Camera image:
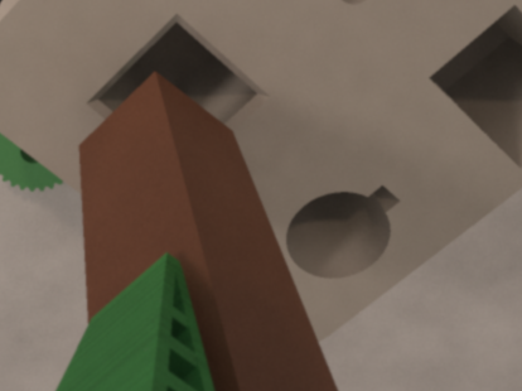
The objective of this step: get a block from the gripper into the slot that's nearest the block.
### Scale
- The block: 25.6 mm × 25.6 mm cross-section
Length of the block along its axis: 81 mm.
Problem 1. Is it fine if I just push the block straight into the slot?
Not yet. Tilt the block's rear end 6° to the left and 7° toward the viewer, pivoting on its tip. Shift the block 0.0060 m to the right and 0.0051 m toward the viewer. Then push it straight in.
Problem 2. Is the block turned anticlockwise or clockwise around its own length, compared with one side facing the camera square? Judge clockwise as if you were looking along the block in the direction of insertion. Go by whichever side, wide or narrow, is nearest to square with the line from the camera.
anticlockwise
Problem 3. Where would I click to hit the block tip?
[156, 137]
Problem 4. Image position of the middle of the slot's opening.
[178, 100]
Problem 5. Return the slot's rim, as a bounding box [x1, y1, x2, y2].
[97, 24, 258, 169]
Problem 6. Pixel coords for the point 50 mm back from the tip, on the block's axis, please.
[197, 316]
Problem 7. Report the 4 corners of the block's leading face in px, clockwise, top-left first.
[78, 145], [155, 70], [232, 130], [157, 198]
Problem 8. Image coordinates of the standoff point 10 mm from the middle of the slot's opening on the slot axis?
[180, 120]
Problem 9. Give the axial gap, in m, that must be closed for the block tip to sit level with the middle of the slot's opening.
0.0081 m
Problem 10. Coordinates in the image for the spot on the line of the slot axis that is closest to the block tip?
[180, 116]
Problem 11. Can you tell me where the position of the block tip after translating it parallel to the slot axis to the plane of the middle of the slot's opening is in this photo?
[155, 121]
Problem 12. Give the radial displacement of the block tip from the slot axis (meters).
0.0078 m
